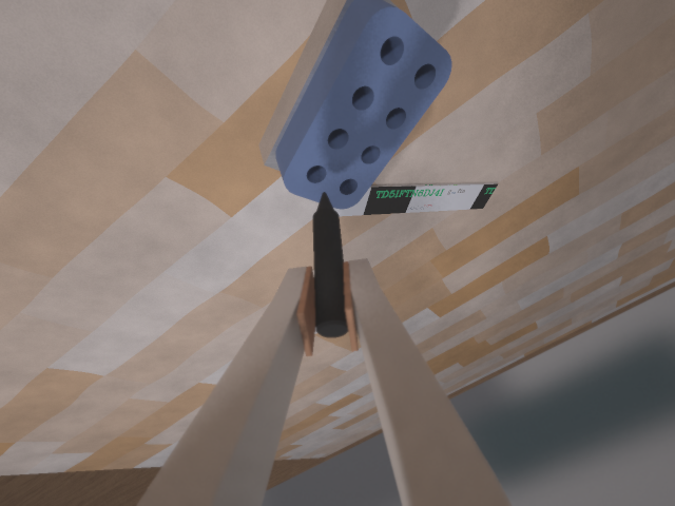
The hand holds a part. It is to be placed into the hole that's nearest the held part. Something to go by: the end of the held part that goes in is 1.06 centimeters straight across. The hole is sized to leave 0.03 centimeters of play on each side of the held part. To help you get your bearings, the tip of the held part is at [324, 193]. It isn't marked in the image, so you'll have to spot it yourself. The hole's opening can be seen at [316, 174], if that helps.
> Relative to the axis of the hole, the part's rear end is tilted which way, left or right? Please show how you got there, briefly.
Tip at [324, 193]
50 mm back along its center line: [329, 270]
If it were straight, that would be at [356, 264]
The difference has a component of 26.9 px left
At about 2.38 px/mm, that's 26.9 / 2.38 = 11.3 mm
Its rear end leans asin(11.3 / 50) = 13° that way, so its tip points right
Answer: Left
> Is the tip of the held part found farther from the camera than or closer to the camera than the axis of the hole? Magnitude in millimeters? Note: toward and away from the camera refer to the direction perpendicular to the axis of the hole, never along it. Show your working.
Tip at [324, 193], hole at [316, 174]
Gap along the axis ≈ 15.3 mm
Pushed straight in, it lands at [316, 177]
Its miss has a component of 2.5 px farther from the camera
Scale that way ≈ 1.51 px/mm
Offset = 2.5 / 1.51 = 1.7 mm
Answer: Farther, 1.7 mm
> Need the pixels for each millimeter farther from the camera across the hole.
1.5
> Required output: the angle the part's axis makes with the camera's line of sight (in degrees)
40°
